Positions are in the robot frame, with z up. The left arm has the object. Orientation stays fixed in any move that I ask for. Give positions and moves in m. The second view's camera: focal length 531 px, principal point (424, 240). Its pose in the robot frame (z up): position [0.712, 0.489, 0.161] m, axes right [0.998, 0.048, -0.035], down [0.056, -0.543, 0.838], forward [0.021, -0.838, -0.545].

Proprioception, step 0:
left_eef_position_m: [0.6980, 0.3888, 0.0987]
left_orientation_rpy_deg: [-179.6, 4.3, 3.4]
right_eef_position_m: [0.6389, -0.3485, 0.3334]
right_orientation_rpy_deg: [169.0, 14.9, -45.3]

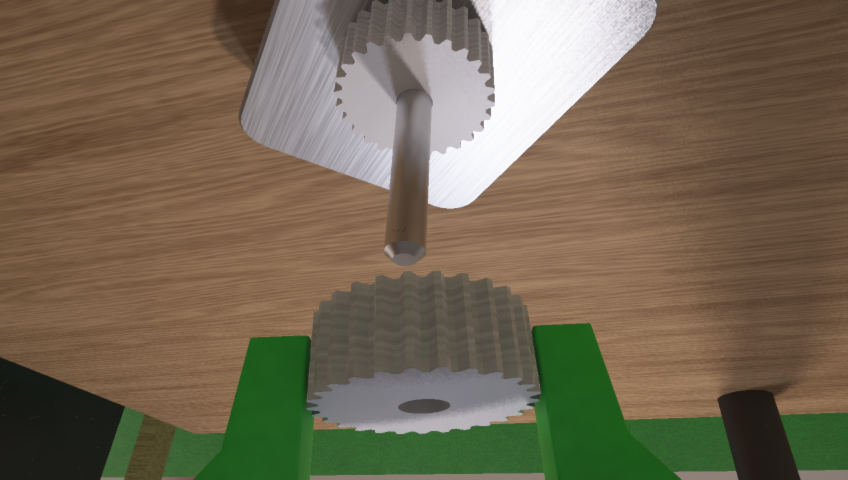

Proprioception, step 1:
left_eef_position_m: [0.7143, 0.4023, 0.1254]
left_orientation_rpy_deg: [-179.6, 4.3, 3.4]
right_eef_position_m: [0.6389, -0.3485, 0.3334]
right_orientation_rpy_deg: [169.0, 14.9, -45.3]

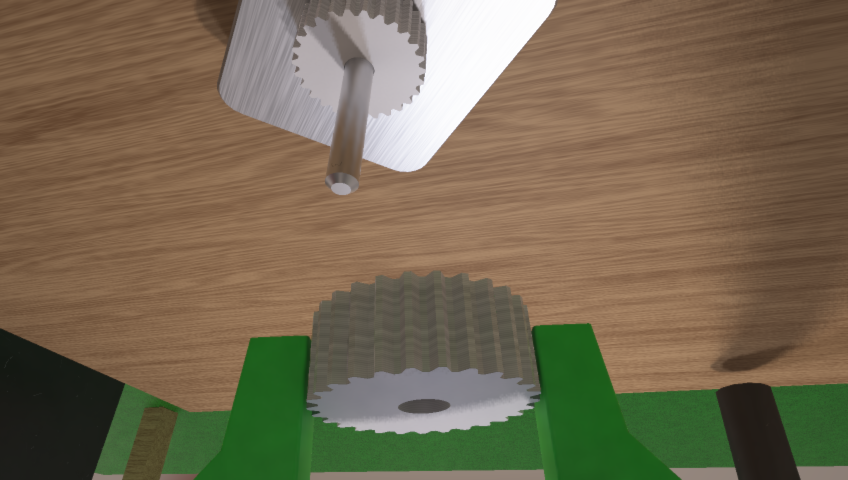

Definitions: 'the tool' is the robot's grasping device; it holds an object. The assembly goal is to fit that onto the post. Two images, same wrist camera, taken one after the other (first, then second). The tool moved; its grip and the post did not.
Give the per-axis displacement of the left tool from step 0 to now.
[0.0163, 0.0135, 0.0267]
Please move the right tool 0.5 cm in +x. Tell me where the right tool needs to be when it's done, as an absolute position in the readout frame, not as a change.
[0.6439, -0.3485, 0.3334]
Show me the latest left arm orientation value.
[-179.6, 4.3, 3.4]
